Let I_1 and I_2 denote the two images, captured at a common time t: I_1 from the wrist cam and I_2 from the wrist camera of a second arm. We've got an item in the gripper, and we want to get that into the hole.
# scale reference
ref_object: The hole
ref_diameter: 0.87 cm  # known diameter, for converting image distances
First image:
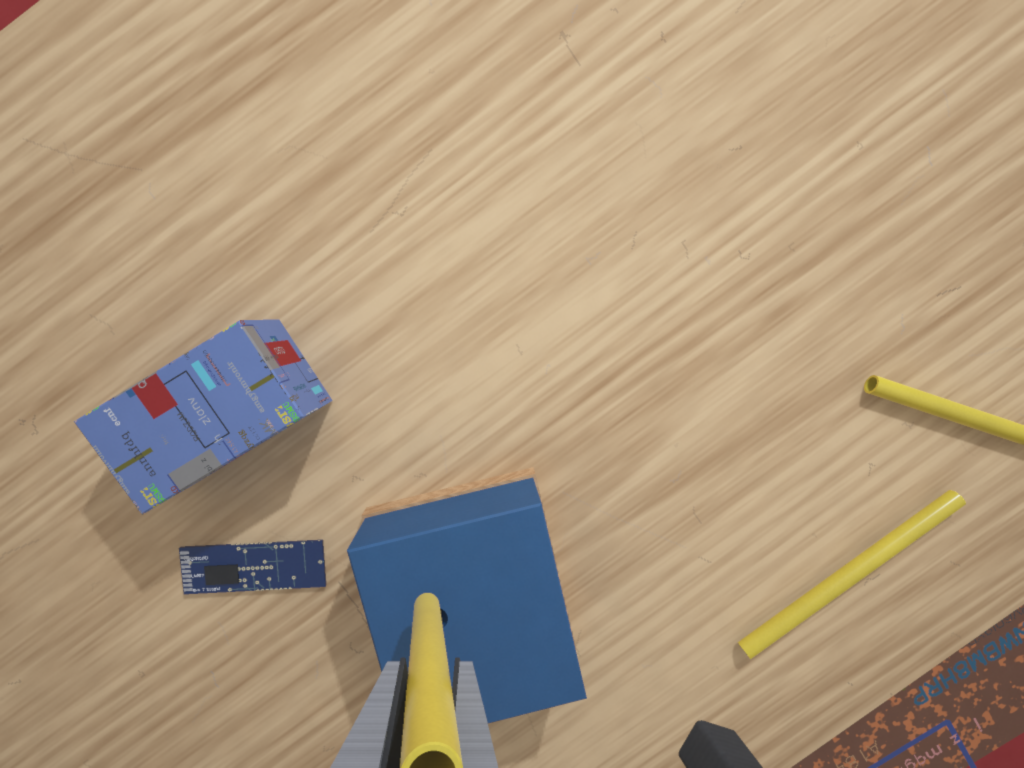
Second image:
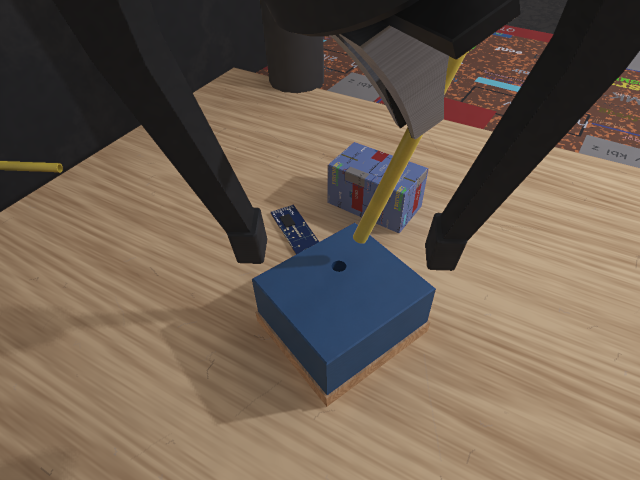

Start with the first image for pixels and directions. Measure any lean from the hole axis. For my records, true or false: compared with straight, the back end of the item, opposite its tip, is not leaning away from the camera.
True

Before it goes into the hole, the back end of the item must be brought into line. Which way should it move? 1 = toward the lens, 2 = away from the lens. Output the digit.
2

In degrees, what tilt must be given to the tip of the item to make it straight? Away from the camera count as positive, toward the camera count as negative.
-18.9°

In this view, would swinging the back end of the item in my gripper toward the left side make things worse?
No

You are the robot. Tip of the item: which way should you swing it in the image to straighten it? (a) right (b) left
a

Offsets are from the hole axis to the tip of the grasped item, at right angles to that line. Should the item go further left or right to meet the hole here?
right

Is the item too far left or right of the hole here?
left

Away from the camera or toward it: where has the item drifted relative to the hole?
Toward it

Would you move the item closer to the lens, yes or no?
No

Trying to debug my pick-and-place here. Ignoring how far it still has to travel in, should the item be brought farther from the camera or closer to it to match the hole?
Farther
